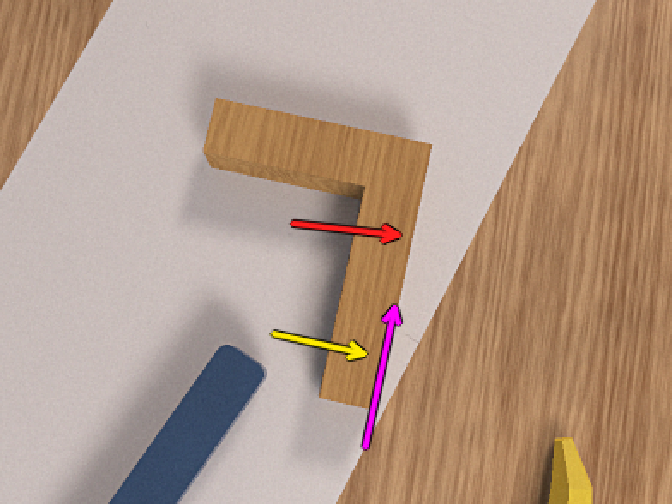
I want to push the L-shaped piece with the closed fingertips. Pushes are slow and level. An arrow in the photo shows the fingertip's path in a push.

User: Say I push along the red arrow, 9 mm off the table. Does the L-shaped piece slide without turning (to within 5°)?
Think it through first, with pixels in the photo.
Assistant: The push goes from [293, 223] to [397, 235].
In the photo, it goes mostly right.
The center of mass is at [342, 225].
The push's line passes through the center of mass.
Pushing right, through the center of mass, slides it with almost no turn.
Answer: Yes.
